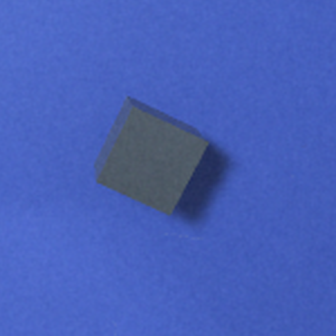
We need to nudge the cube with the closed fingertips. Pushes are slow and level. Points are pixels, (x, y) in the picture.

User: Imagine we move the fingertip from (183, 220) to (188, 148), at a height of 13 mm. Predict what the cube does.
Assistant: It slides, and turns counterclockwise by about 15° (seen from above).
